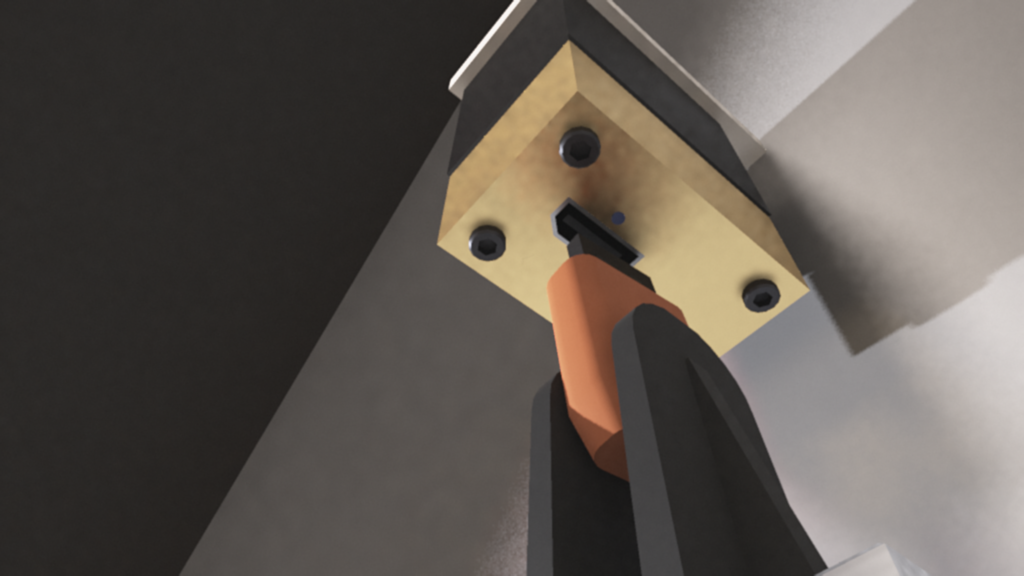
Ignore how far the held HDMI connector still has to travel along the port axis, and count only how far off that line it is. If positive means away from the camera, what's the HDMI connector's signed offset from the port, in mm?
+2.2 mm

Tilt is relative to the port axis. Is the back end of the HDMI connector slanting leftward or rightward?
It slants rightward.

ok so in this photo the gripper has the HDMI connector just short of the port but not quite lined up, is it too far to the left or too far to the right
too far to the right

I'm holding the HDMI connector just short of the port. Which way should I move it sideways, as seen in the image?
Left.

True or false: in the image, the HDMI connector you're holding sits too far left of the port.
False

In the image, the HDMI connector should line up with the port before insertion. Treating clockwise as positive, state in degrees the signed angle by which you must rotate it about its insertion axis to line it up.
+4°
